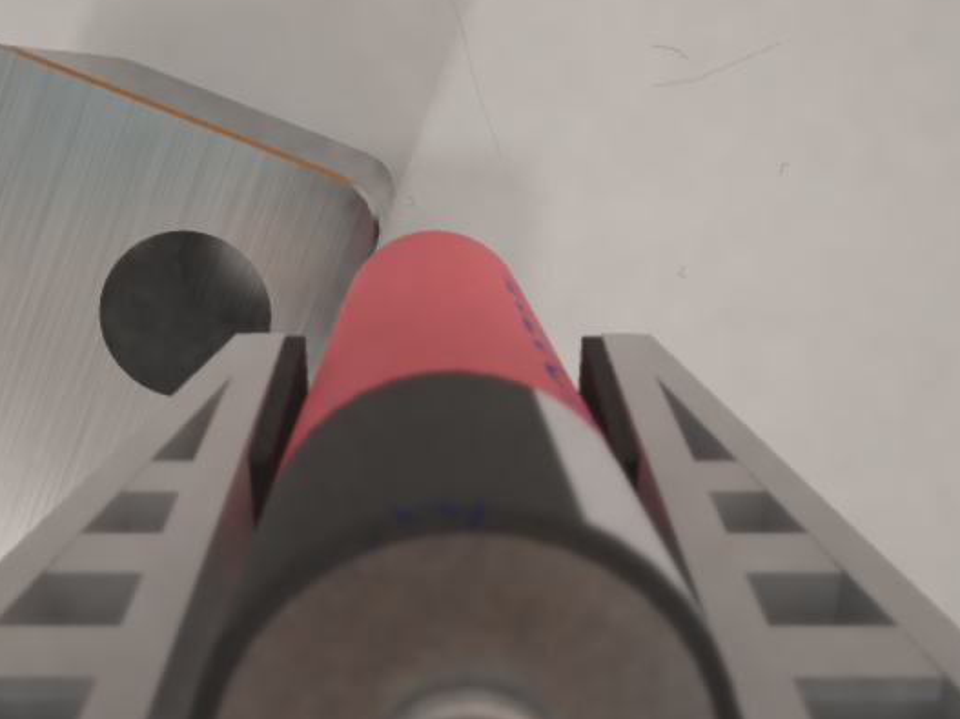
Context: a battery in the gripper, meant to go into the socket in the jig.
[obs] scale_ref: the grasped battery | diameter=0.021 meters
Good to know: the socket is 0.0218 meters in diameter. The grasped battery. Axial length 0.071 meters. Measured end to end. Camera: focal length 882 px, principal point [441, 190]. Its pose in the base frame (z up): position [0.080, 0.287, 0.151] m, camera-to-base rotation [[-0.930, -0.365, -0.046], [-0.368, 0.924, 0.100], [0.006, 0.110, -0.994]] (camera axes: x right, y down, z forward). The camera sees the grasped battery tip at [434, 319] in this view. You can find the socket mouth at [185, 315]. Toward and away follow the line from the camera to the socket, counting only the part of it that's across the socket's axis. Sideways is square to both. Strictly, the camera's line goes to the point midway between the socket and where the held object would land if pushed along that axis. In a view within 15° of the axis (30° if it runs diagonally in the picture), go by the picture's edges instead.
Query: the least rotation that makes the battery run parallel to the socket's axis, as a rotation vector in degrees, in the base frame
[-1, 1, 0]
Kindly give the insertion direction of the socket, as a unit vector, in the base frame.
[0.00, 0.00, -1.00]
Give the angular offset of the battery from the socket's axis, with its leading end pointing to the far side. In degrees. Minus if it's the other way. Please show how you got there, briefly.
Leading end at [434, 319]
50 mm back along its center line: [448, 522]
If it were straight, that would be at [431, 534]
The difference has a component of 17.9 px to the near side
At about 16.22 px/mm, that's 17.9 / 16.22 = 1.1 mm
Its rear end leans asin(1.1 / 50) = 1° that way, so its leading end points to the far side
Answer: 1
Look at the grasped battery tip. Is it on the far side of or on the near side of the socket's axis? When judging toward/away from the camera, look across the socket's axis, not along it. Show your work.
Leading end at [434, 319], socket at [185, 315]
Gap along the axis ≈ 9.6 mm
Pushed straight in, it lands at [434, 300]
Its miss has a component of 136.7 px to the near side
Scale that way ≈ 7.72 px/mm
Offset = 136.7 / 7.72 = 17.7 mm
Answer: Near side
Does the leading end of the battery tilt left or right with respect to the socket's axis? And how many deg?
1 deg left
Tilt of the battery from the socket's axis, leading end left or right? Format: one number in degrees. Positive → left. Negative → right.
1
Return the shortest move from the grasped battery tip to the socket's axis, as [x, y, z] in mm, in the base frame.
[28.6, 13.4, 0.0]
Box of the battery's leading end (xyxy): [343, 230, 524, 407]
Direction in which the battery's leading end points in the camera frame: [-0.03, -0.10, 1.00]
